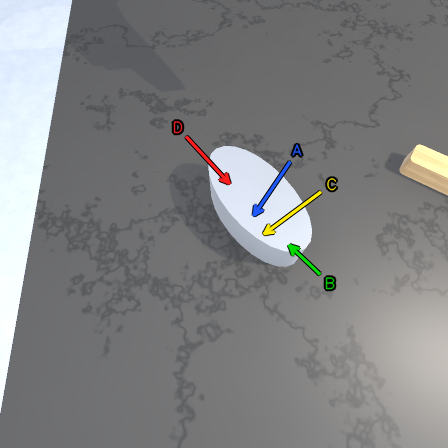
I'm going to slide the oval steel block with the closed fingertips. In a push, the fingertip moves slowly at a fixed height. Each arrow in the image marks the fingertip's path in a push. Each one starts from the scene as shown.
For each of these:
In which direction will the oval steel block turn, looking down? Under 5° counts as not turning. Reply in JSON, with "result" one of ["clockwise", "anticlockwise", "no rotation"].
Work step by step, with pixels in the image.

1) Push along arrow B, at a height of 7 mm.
Center of mass: (255, 206)
Path: (319, 273) to (289, 245)
Looking along the push, its line passes 1 mm right of the center of mass.
That leaves almost no lever to turn it.
Answer: {"result": "no rotation"}

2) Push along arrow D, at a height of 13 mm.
Center of mass: (255, 206)
Path: (186, 137) to (228, 182)
Looking along the push, its line passes 1 mm right of the center of mass.
That leaves almost no lever to turn it.
Answer: {"result": "no rotation"}
